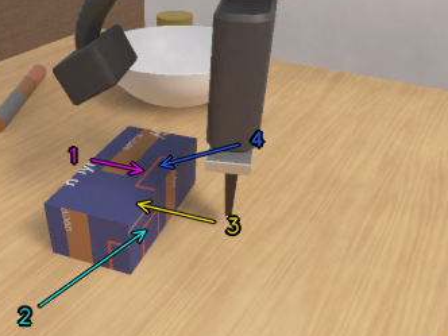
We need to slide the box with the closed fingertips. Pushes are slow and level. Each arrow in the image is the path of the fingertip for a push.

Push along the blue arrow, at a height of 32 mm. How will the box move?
It slides, and turns counterclockwise by about 10° (seen from above).
